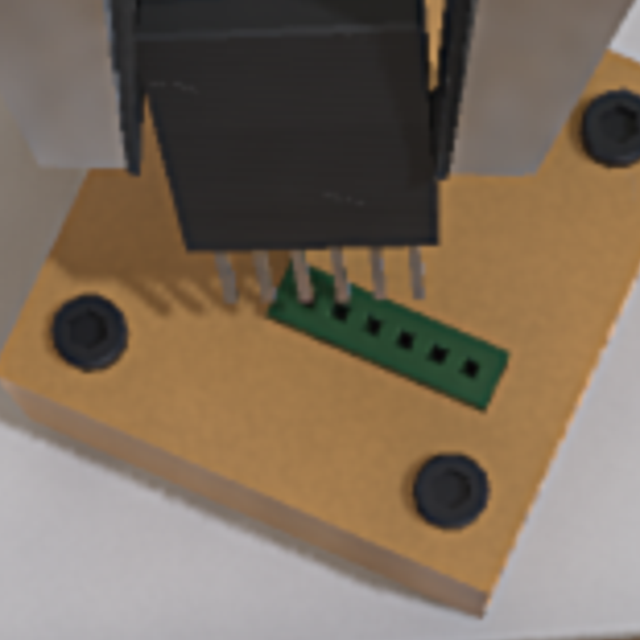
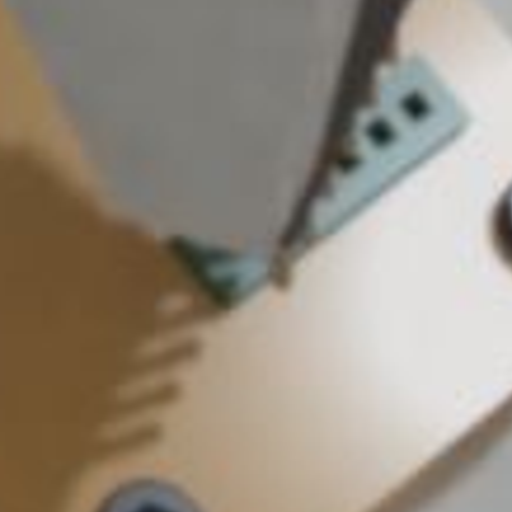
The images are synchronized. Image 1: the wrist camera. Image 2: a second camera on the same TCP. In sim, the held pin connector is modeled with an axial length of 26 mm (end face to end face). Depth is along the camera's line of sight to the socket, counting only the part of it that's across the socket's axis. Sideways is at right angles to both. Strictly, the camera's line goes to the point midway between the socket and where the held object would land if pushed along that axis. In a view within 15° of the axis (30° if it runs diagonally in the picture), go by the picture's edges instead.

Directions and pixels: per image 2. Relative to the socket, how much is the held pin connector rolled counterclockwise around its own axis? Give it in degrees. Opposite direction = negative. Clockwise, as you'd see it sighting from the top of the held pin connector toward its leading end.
23

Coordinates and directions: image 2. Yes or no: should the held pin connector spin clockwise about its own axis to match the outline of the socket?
Yes

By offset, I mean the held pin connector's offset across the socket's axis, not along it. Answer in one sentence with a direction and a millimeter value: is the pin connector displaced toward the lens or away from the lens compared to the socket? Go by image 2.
It is displaced 4 mm toward the lens.

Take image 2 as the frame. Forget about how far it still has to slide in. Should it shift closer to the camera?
No

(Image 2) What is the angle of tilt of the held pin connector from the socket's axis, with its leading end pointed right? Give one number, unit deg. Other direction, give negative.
20

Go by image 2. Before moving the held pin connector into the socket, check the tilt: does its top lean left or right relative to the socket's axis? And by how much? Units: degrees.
Left, 20°
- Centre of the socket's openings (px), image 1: [388, 332]
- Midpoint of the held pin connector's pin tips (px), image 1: [324, 296]
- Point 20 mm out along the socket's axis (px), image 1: [384, 241]
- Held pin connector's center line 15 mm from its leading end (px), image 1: [299, 143]
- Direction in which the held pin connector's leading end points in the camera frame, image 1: [0.10, 0.43, 0.90]
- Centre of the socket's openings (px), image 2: [327, 172]
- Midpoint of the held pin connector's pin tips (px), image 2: [337, 170]
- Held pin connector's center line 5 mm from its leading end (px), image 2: [331, 111]
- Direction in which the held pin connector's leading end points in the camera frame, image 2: [0.04, 0.31, 0.95]
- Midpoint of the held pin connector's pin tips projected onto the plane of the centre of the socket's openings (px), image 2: [289, 237]
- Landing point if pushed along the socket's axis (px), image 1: [329, 328]

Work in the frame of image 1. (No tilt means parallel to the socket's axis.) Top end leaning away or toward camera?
away
